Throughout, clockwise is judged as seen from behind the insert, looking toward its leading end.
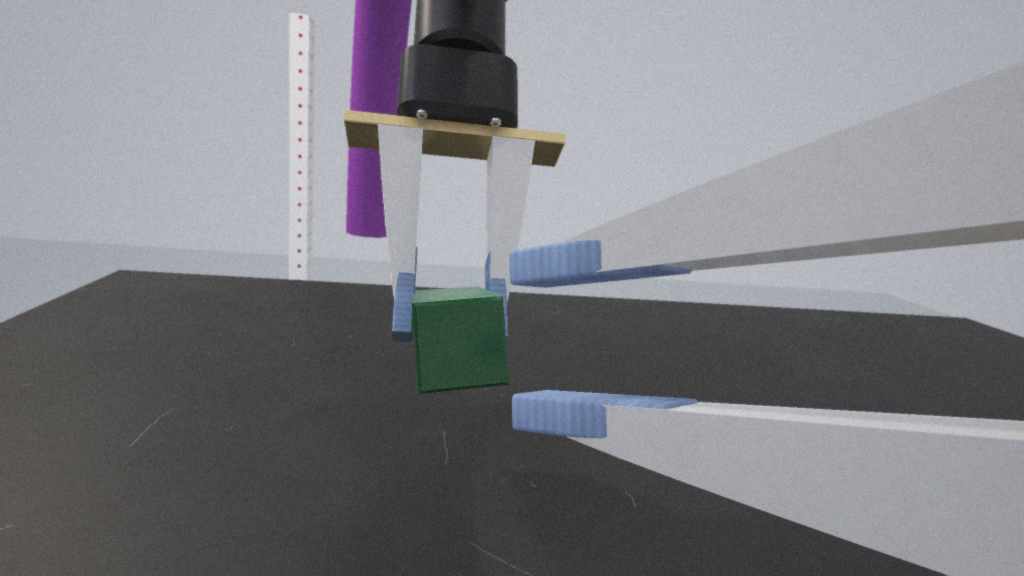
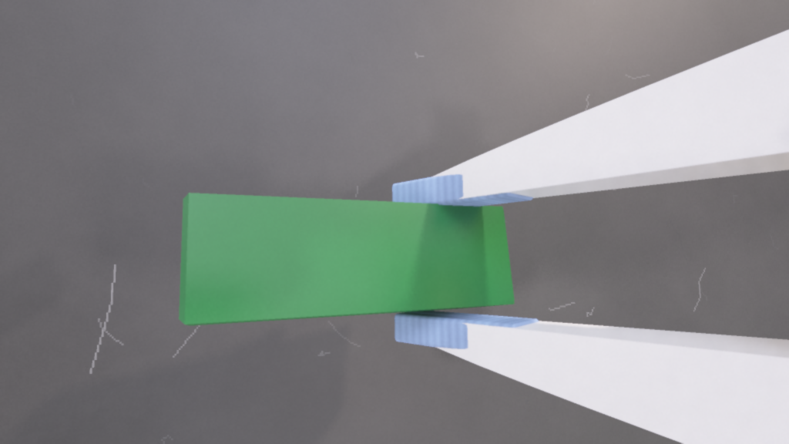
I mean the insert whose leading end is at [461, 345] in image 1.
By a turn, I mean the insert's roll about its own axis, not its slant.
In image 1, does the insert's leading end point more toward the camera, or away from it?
toward

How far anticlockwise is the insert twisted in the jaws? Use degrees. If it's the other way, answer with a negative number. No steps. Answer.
-8

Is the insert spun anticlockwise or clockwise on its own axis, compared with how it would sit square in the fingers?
clockwise
